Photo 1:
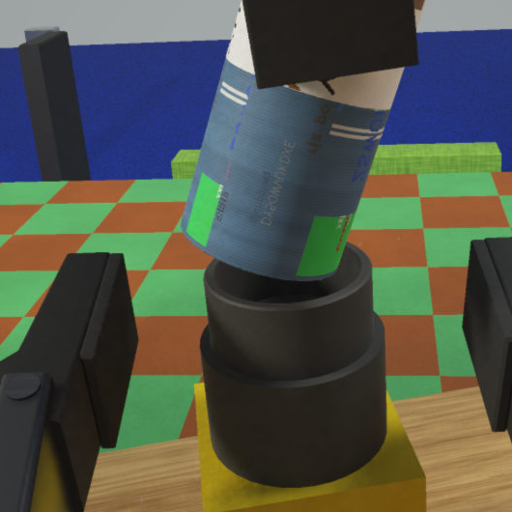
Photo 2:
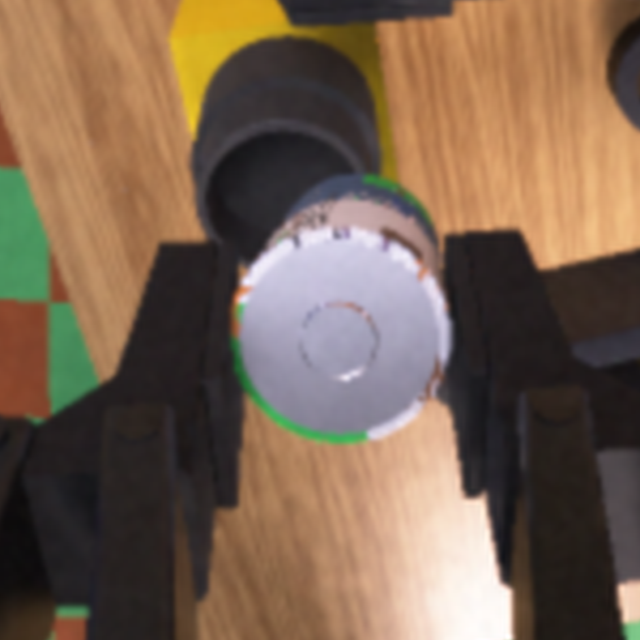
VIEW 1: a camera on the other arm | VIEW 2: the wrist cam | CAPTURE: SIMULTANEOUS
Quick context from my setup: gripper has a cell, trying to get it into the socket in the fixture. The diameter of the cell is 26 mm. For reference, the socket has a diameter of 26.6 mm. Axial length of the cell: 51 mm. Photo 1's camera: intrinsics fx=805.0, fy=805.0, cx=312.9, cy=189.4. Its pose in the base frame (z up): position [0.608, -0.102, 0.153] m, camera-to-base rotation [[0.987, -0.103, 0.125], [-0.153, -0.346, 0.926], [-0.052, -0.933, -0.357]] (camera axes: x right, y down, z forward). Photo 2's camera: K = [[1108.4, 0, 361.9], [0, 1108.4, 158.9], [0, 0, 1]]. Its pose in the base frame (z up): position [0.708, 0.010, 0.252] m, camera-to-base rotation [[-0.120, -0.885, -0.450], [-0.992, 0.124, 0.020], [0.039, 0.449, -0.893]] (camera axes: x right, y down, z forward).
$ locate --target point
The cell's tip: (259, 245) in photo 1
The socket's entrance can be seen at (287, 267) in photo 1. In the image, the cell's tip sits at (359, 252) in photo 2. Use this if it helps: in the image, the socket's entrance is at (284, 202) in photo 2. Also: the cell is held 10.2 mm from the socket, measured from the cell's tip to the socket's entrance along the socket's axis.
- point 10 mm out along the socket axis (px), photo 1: (284, 215)
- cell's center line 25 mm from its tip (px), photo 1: (304, 96)
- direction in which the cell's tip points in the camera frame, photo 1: [-0.29, 0.92, 0.25]
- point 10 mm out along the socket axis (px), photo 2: (283, 232)
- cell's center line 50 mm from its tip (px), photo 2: (339, 337)
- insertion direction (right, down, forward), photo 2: [-0.04, -0.45, 0.89]
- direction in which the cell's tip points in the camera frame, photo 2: [0.05, -0.11, 0.99]
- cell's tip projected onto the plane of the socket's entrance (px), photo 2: (357, 221)
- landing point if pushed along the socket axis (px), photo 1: (264, 301)
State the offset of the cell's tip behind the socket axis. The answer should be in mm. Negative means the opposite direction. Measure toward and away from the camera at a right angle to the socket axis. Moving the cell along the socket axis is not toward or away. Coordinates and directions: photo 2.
3.8
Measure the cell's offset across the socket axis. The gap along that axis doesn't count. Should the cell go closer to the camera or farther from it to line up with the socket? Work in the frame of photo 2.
Closer
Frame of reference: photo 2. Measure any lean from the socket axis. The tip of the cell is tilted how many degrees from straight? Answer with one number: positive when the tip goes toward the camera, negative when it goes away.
-20.1°
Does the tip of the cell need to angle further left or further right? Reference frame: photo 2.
Further left
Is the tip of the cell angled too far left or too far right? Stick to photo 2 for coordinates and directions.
Too far right
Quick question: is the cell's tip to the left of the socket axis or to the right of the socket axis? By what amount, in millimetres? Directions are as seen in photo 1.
left, 4.5 mm
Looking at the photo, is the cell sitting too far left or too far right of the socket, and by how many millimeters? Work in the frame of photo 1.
Too far left, 4.5 mm
